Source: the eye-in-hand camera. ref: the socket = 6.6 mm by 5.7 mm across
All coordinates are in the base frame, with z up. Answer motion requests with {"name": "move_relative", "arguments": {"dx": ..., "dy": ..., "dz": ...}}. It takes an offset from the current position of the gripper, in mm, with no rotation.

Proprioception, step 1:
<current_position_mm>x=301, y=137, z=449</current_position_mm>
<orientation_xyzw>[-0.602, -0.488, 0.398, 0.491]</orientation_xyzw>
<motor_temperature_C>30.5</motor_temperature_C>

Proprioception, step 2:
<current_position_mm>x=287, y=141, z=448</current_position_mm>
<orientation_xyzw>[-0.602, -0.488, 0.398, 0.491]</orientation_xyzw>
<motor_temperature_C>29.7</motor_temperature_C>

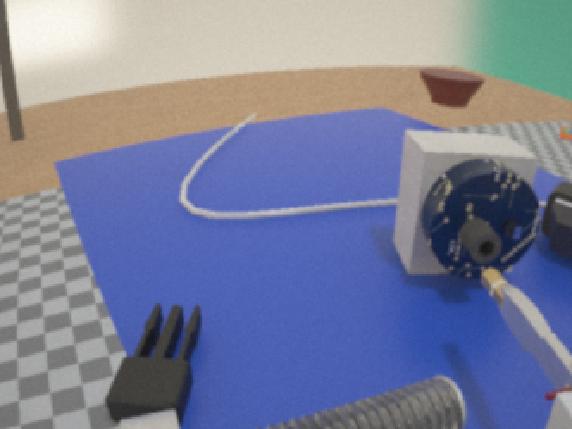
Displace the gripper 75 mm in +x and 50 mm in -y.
{"name": "move_relative", "arguments": {"dx": 75, "dy": -50, "dz": 0}}
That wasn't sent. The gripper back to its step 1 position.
{"name": "move_relative", "arguments": {"dx": 14, "dy": -4, "dz": 1}}
